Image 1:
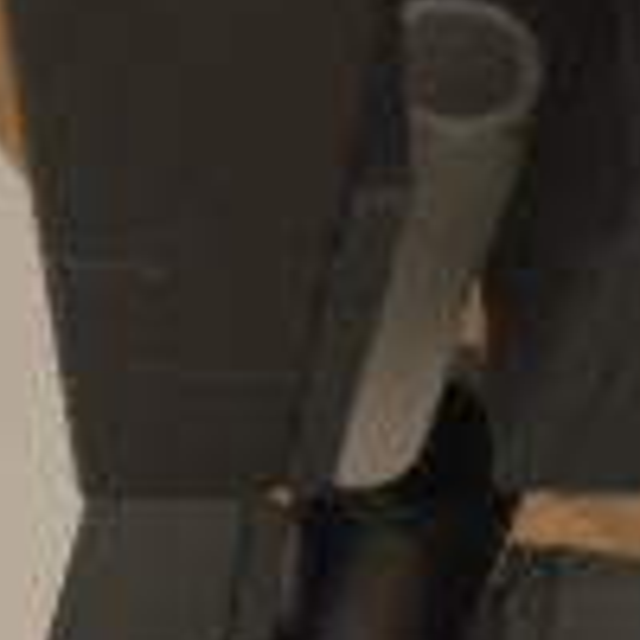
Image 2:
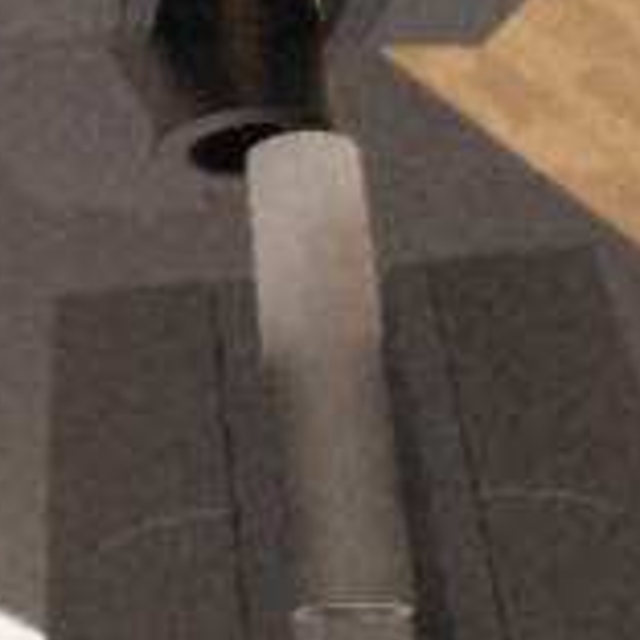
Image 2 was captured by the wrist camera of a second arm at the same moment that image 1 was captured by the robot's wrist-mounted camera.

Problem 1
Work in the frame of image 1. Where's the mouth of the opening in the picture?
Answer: (421, 432)
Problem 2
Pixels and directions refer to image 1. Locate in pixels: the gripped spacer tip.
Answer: (354, 425)
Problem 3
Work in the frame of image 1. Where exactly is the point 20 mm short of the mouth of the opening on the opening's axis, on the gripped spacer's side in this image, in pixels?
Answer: (481, 218)
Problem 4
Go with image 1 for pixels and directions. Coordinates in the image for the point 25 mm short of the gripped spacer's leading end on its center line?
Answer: (435, 138)
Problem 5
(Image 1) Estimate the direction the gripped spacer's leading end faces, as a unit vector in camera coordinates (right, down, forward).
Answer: [-0.02, 0.44, 0.90]
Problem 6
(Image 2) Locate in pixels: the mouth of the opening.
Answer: (247, 152)
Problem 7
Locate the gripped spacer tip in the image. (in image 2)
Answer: (302, 156)
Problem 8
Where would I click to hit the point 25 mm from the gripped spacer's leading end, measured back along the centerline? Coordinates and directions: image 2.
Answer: (342, 526)
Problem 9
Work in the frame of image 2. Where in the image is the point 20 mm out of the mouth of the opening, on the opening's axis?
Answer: (281, 435)
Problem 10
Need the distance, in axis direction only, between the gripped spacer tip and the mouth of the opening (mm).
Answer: 0.7 mm
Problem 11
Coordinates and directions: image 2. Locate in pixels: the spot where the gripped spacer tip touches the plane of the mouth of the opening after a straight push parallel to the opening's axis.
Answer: (301, 146)
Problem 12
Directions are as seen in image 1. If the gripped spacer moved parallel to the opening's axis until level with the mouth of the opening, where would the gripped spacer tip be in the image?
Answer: (352, 431)
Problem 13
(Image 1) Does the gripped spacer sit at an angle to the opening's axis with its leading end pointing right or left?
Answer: Left
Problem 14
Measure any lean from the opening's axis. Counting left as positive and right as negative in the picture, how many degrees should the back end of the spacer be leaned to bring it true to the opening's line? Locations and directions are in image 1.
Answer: 2°
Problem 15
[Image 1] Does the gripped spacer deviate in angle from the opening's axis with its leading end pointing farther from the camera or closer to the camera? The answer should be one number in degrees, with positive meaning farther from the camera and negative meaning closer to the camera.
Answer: -1
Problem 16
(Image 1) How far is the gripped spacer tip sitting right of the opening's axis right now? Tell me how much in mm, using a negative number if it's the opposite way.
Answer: -3.7
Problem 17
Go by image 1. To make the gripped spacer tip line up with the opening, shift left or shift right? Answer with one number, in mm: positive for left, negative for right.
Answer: -3.7
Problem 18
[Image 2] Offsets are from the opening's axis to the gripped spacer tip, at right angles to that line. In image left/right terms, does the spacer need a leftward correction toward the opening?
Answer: Yes
